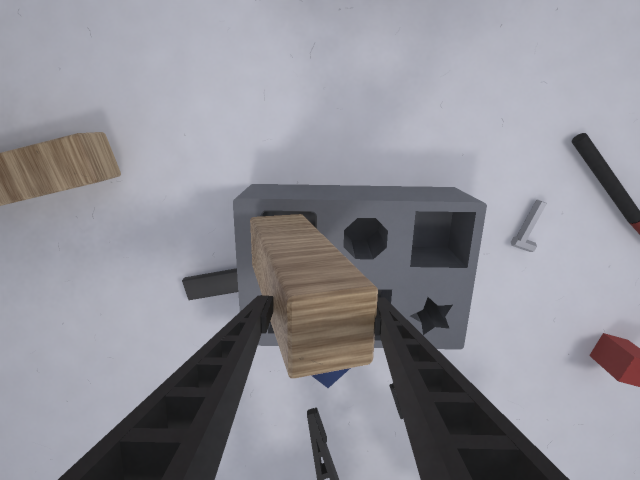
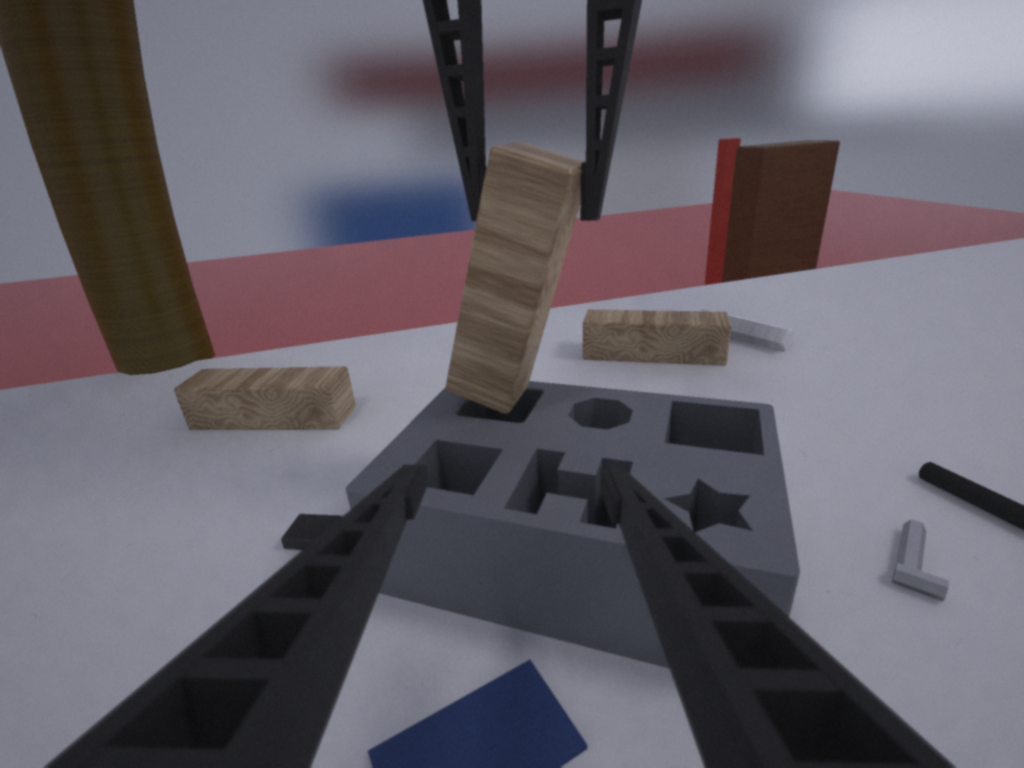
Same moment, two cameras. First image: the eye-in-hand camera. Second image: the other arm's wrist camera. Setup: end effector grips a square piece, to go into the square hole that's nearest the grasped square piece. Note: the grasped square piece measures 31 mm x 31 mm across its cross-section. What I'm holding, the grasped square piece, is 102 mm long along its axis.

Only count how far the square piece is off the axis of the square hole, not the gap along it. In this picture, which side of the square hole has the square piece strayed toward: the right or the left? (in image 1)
It has strayed toward the left.
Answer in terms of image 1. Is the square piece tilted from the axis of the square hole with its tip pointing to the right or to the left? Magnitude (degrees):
Left, 16.4°
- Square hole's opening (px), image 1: (289,237)
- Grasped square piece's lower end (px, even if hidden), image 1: (277,240)
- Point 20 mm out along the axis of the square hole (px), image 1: (285,248)
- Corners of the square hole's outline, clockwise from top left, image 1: (261,211), (315,212), (315,262), (263,261)
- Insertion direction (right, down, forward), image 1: [0.01, -0.32, 0.95]
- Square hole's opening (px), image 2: (501,401)
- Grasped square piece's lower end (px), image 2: (487,388)
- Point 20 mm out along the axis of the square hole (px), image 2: (497,362)
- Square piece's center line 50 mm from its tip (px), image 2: (511,288)
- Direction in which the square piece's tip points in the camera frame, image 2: [-0.22, 0.83, 0.52]
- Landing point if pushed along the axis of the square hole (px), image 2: (488,400)
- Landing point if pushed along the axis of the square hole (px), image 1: (278,237)
